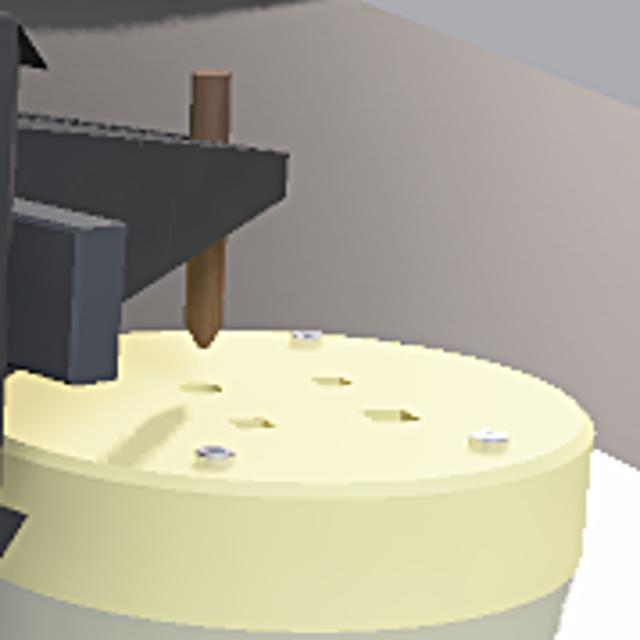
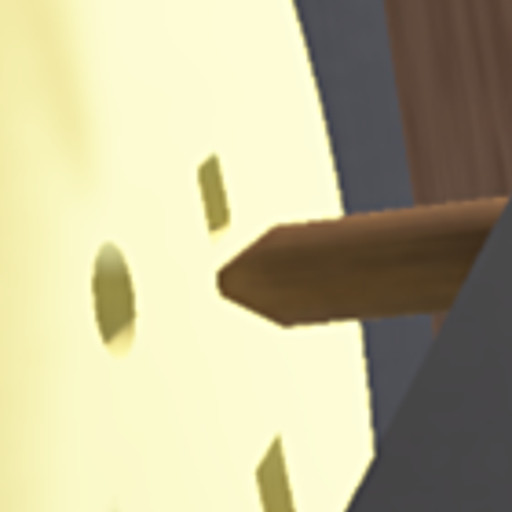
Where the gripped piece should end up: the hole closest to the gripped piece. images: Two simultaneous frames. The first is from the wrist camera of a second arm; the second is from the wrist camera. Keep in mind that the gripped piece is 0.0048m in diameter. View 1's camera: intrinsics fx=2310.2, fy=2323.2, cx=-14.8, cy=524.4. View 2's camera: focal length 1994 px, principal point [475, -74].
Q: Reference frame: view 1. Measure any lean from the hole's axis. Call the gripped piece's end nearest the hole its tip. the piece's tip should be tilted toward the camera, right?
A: yes
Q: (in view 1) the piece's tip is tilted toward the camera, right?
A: no
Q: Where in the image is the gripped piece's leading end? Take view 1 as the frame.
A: [203, 347]
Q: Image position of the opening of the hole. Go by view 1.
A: [200, 388]
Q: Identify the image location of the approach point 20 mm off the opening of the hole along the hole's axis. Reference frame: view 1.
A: [207, 227]
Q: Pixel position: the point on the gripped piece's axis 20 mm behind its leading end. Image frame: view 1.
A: [208, 186]
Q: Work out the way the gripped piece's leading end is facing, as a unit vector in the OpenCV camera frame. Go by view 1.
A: [0.00, 0.95, 0.32]
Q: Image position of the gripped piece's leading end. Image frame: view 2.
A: [220, 283]
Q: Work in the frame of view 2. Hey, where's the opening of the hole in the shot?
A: [114, 300]
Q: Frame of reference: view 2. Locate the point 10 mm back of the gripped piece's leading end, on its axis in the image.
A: [431, 259]
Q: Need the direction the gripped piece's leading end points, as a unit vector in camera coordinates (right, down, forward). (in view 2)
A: [-0.97, 0.14, 0.18]
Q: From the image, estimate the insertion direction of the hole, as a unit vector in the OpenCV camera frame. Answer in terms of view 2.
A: [-0.97, 0.17, 0.16]
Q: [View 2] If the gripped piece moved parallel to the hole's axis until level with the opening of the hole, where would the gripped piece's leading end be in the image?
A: [115, 298]
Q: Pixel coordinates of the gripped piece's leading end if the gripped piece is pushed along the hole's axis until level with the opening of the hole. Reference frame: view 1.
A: [201, 388]
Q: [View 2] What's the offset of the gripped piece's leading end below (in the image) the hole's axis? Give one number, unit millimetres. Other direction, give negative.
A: -0.1
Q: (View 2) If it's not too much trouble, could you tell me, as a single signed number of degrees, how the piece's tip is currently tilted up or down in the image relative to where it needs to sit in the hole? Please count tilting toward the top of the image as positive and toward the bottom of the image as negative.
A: +2°
